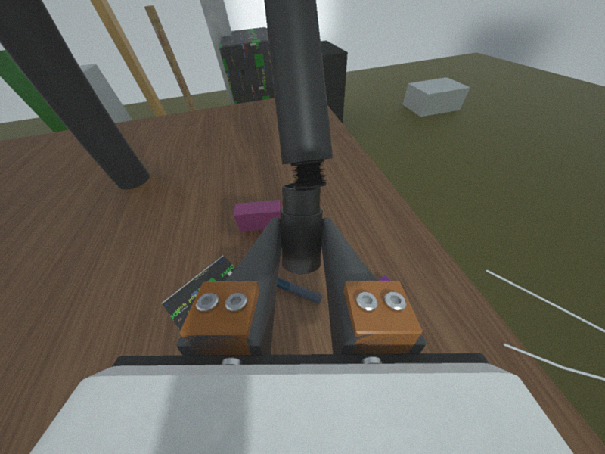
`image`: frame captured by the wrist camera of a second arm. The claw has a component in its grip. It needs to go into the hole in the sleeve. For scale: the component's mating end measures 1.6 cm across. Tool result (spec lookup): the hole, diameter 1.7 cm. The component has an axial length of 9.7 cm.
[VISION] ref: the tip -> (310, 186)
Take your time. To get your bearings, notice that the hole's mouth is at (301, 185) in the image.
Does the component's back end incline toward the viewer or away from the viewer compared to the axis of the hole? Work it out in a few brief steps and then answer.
Tip at (310, 186)
50 mm back along its center line: (296, 60)
If it were straight, that would be at (311, 54)
The difference has a component of 4.5 px away from the viewer
At about 0.96 px/mm, that's 4.5 / 0.96 = 4.7 mm
Its back end leans asin(4.7 / 50) = 5° that way, so its tip points toward the viewer
Answer: Away

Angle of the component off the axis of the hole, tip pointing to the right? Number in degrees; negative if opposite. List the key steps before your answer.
Tip at (310, 186)
50 mm back along its center line: (296, 60)
If it were straight, that would be at (311, 54)
The difference has a component of 15.4 px to the left
At about 2.57 px/mm, that's 15.4 / 2.57 = 6.0 mm
Its back end leans asin(6.0 / 50) = 7° that way, so its tip points to the right
Answer: +7
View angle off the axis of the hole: 80°
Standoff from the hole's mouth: 1.3 mm
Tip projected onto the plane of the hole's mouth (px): (310, 189)
